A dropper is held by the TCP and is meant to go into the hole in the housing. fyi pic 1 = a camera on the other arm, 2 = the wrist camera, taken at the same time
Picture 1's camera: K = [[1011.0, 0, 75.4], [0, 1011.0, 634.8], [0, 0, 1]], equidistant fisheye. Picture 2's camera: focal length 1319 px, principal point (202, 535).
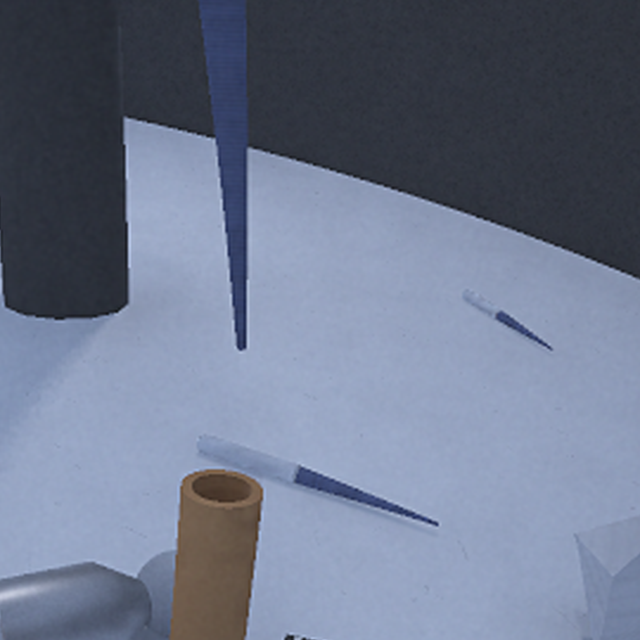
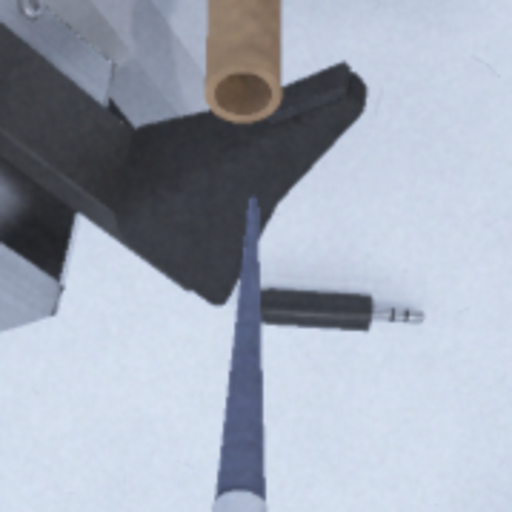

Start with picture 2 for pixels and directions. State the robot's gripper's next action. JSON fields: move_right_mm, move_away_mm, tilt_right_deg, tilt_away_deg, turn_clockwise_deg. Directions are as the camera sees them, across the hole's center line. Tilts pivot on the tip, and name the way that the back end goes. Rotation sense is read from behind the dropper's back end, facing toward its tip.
{"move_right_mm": -1.5, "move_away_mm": 0.0, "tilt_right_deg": 1, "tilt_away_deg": 7, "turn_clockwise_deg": 0}
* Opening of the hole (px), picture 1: (222, 487)
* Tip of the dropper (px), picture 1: (241, 349)
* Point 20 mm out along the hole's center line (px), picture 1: (235, 329)
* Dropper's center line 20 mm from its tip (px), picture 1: (233, 174)
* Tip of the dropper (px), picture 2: (253, 200)
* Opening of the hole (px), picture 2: (243, 94)
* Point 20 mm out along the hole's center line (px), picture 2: (240, 217)
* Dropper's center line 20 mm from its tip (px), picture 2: (248, 323)
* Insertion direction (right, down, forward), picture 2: [0.03, -0.90, 0.44]
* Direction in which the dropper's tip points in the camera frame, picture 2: [0.05, -0.84, 0.54]
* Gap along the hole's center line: 17 mm
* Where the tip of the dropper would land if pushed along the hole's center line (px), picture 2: (255, 94)
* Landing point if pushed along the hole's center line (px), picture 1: (229, 483)
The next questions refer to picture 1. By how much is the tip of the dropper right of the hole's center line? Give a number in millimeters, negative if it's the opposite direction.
1
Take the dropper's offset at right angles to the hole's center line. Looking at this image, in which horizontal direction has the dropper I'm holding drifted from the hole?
To the right.
